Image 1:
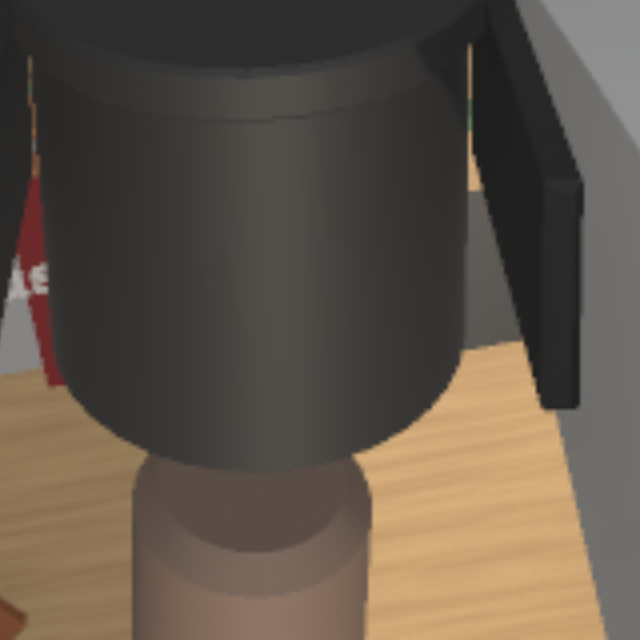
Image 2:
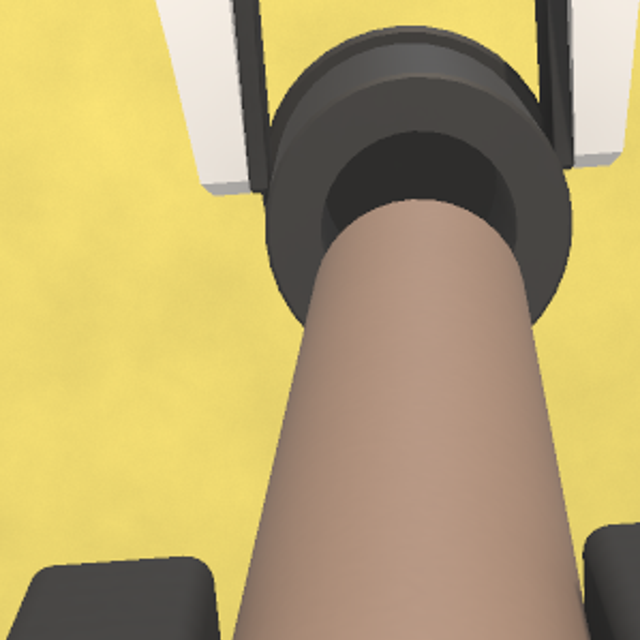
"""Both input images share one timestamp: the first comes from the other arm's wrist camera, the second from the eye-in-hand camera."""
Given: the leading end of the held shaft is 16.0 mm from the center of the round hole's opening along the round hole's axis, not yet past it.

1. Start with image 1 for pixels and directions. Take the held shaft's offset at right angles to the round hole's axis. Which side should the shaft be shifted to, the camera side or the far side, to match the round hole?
The camera side, 3 mm.

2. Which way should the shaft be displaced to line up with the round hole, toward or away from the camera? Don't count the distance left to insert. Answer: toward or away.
toward

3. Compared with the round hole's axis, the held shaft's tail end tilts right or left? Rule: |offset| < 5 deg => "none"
none

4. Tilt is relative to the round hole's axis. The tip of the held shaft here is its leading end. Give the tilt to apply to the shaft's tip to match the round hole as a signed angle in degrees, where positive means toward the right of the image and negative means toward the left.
-3°

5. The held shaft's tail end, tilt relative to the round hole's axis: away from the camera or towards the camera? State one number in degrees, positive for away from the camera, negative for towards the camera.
1

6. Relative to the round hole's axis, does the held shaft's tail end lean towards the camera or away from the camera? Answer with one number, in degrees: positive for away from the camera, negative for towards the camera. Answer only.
1

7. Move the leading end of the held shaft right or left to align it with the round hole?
Right
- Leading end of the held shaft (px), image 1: (252, 477)
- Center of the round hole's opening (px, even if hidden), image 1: (257, 323)
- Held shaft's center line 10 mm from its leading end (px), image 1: (249, 579)
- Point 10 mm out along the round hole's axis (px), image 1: (261, 438)
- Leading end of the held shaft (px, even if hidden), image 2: (419, 298)
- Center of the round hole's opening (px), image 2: (419, 230)
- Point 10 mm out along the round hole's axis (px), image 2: (423, 252)
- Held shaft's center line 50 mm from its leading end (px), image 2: (414, 513)
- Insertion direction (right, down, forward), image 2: [0.00, -0.34, 0.94]
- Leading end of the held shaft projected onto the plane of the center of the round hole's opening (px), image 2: (412, 259)
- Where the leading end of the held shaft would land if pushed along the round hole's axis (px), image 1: (246, 298)

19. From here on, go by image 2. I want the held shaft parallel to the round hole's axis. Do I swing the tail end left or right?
Right

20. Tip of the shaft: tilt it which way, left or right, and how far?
2° to the left

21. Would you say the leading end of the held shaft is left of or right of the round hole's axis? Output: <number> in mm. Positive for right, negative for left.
-1

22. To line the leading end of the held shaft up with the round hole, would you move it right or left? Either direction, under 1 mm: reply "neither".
neither
